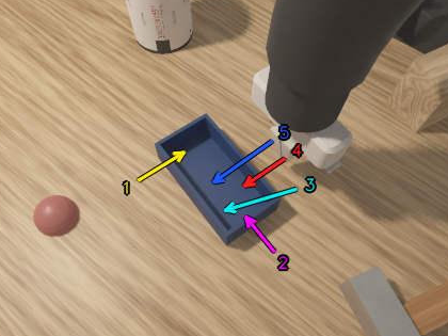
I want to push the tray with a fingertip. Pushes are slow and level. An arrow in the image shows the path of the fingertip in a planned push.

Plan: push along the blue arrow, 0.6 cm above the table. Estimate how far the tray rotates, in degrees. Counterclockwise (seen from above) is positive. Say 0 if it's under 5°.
0
